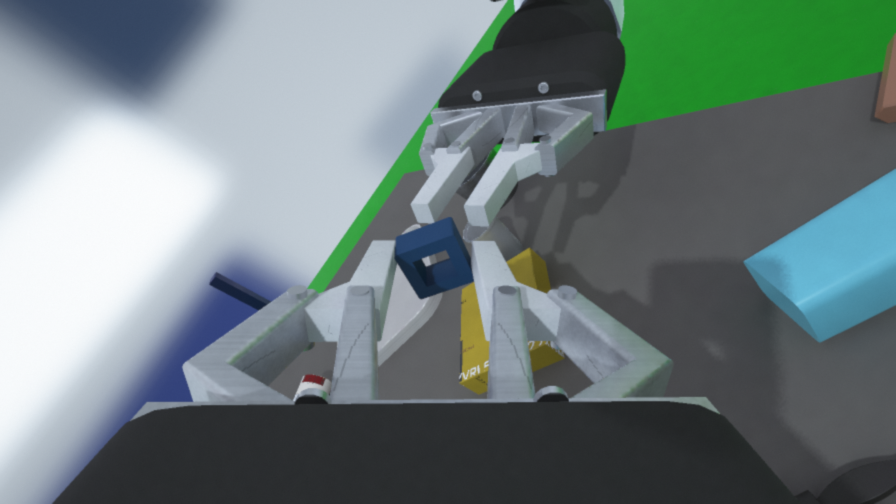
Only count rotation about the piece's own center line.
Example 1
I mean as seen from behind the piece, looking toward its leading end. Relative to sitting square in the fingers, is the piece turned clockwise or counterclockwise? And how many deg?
counterclockwise, 23°

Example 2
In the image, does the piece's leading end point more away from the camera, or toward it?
away

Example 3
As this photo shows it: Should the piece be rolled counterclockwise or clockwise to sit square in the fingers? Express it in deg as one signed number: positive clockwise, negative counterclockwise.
23
